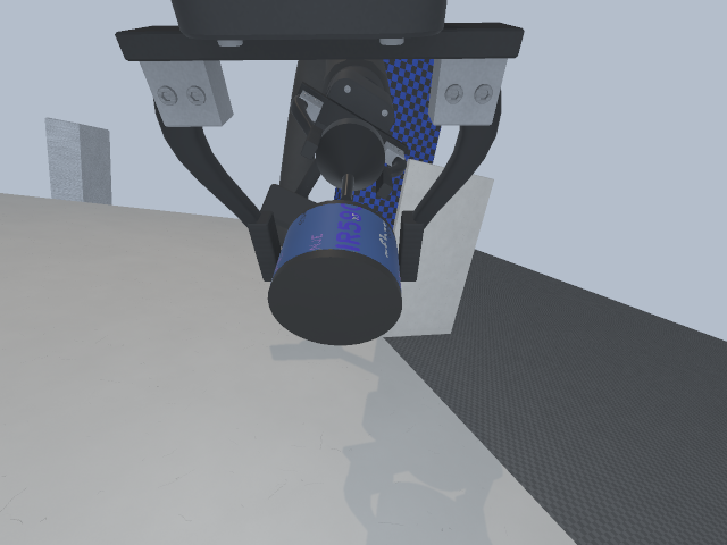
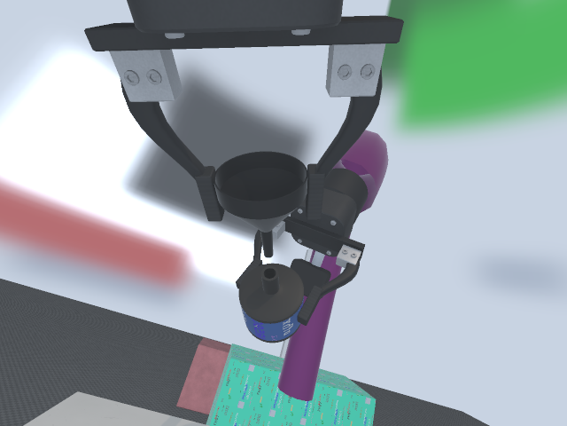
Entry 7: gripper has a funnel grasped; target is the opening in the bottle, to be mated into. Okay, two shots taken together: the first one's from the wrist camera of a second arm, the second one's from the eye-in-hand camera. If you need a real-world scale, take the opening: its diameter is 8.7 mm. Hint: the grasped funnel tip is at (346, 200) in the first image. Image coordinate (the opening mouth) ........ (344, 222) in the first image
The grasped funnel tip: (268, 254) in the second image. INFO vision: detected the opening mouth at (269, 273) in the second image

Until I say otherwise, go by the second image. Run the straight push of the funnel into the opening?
Yes. It's lined up and straight, so guide it straight in.
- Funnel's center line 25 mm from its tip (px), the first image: (348, 178)
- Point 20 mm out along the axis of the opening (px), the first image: (346, 201)
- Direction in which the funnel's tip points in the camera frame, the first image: [-0.02, 0.69, -0.73]
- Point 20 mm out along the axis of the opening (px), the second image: (268, 255)
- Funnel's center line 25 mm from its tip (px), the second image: (266, 226)
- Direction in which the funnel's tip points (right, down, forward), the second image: [0.02, 0.76, 0.65]
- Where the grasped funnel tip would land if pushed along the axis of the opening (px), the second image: (270, 273)
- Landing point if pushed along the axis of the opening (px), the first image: (343, 221)
